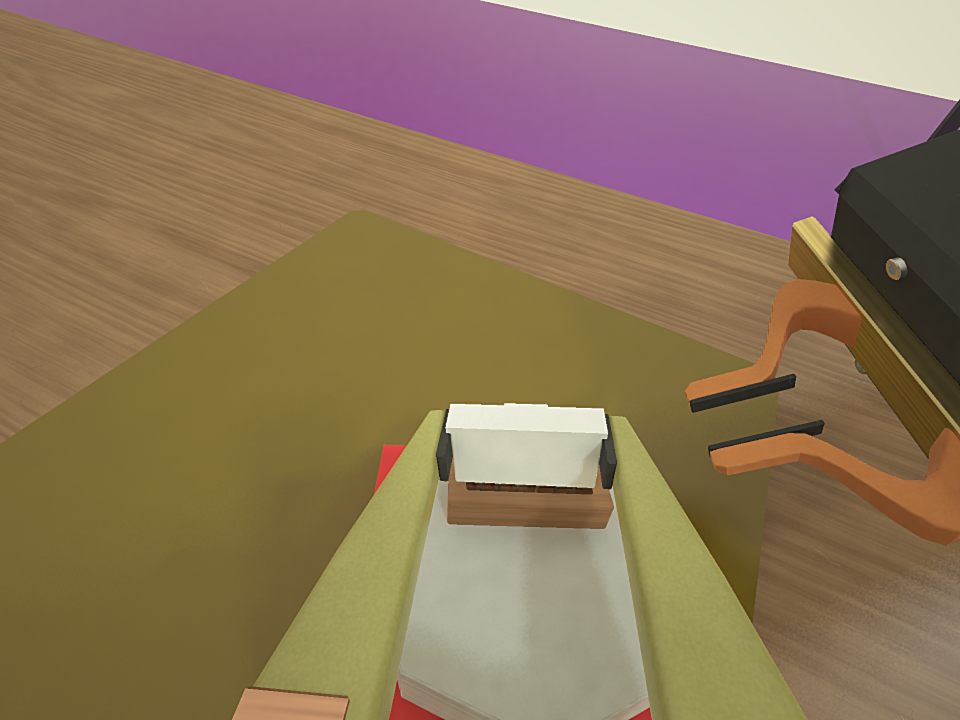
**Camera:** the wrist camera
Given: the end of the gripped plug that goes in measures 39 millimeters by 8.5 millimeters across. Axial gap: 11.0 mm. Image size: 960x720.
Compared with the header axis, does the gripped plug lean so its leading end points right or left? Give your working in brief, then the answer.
Leading end at [524, 473]
20 mm back along its center line: [525, 423]
If it were straight, that would be at [535, 423]
The difference has a component of 9.3 px left
At about 3.87 px/mm, that's 9.3 / 3.87 = 2.4 mm
Its rear end leans asin(2.4 / 20) = 7° that way, so its leading end points right
Final answer: Right

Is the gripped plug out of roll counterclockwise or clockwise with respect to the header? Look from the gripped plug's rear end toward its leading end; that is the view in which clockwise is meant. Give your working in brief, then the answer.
Across its leading end, its midline runs from [457, 470] to [593, 476]
Matched to the header, that would run from [456, 476] to [592, 470]
So it's rolled about 7° clockwise
Final answer: Clockwise

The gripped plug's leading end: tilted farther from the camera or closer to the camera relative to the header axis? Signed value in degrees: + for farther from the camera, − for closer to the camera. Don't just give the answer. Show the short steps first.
If it were straight, the gripped plug would be seen about 41° from end-on
It's seen about 39° from end-on
Its rear end leans 41 - 39 = 2° closer to the camera, so its leading end points farther from the camera
Final answer: 2

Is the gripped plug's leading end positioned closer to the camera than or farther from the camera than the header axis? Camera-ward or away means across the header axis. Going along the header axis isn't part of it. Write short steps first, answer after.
Leading end at [524, 473], header at [529, 480]
Gap along the axis ≈ 11.0 mm
Pushed straight in, it lands at [519, 497]
Its miss has a component of 18.1 px closer to the camera
Scale that way ≈ 2.61 px/mm
Offset = 18.1 / 2.61 = 6.9 mm
Final answer: Closer

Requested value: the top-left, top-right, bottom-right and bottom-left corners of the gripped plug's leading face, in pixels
[459, 458], [592, 464], [595, 488], [455, 481]

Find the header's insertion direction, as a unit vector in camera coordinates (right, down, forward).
[-0.08, 0.80, 0.59]

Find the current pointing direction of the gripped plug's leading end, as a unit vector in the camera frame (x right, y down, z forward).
[0.04, 0.80, 0.60]
